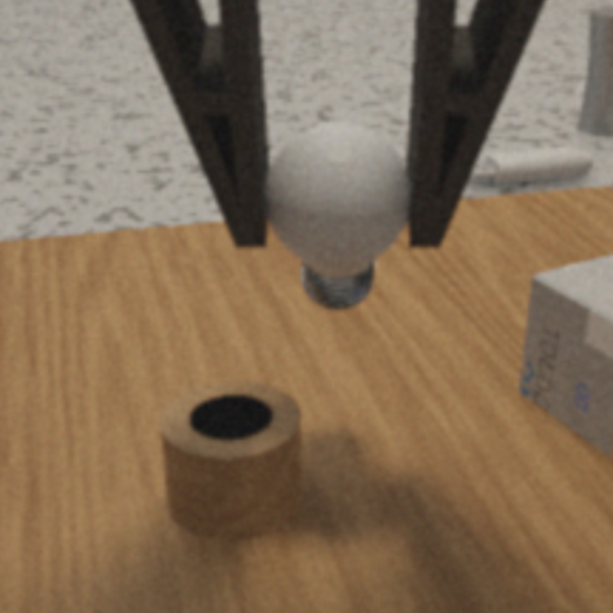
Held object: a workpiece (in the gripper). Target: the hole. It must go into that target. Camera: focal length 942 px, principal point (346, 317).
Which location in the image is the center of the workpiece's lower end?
(338, 280)
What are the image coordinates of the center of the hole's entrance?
(231, 416)
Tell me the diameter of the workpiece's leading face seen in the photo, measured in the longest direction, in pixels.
71
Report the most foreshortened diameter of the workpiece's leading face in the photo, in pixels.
62
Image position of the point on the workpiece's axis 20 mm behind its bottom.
(338, 215)
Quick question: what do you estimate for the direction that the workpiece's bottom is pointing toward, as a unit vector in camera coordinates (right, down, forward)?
[-0.01, 0.43, 0.90]
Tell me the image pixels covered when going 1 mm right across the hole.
6.5
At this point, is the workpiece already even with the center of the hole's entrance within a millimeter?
no
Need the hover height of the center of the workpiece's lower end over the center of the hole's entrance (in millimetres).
15.6
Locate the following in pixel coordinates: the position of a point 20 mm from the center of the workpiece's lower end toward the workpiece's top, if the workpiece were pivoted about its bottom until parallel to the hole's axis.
(339, 161)
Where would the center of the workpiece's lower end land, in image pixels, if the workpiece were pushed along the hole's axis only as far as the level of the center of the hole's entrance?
(337, 363)
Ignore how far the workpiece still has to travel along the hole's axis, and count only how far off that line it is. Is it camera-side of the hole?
No.
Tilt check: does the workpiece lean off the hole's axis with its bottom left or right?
right
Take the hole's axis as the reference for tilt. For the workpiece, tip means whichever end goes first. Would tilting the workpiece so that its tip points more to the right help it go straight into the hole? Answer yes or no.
no
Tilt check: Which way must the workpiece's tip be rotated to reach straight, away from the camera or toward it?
The tip must be rotated 37° toward the camera.
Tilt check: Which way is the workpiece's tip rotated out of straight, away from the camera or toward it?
The tip is rotated 37° away from the camera.
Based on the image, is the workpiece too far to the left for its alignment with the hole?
No
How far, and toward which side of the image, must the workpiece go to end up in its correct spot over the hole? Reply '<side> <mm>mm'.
left 17.3mm
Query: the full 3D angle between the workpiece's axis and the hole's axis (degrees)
37
